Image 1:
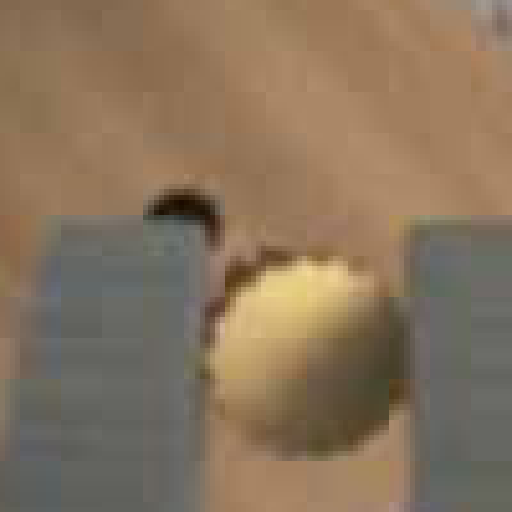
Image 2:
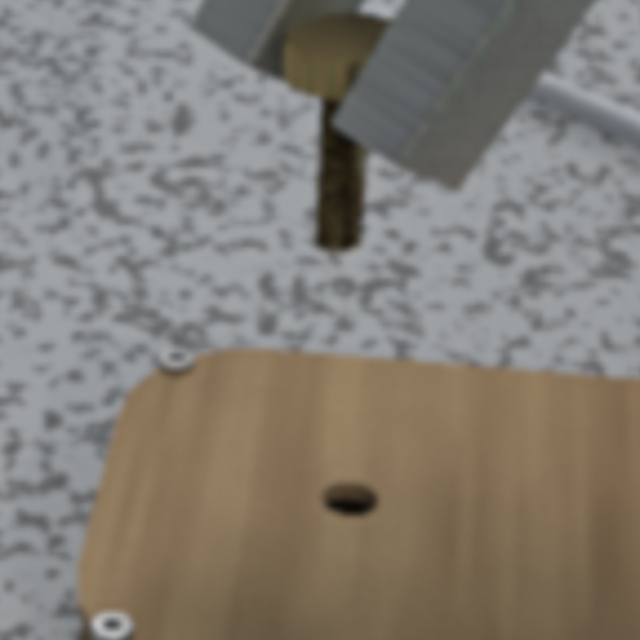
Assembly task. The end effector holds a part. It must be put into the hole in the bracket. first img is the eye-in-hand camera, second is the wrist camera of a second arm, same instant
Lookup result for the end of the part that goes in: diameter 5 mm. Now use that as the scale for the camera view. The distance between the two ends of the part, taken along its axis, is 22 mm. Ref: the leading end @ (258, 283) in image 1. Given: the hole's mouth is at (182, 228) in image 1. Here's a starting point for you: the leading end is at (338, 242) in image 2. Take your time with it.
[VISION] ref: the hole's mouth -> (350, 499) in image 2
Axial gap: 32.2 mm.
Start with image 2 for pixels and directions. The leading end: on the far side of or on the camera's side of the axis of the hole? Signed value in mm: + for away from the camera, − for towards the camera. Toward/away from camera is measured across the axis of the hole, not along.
0

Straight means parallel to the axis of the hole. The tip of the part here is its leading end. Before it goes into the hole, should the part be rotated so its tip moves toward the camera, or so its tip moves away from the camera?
It should be rotated so its tip moves away from the camera.

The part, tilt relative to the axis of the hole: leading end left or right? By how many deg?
2° right
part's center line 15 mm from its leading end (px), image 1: (294, 335)
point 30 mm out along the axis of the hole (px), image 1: (205, 314)
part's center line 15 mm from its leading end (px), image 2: (345, 103)
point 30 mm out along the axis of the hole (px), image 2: (377, 266)
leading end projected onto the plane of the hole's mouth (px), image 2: (312, 493)
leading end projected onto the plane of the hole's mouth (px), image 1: (225, 195)

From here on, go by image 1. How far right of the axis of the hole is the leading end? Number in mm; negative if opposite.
3

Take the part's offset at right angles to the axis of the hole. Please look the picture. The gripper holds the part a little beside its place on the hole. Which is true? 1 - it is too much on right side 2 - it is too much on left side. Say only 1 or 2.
1
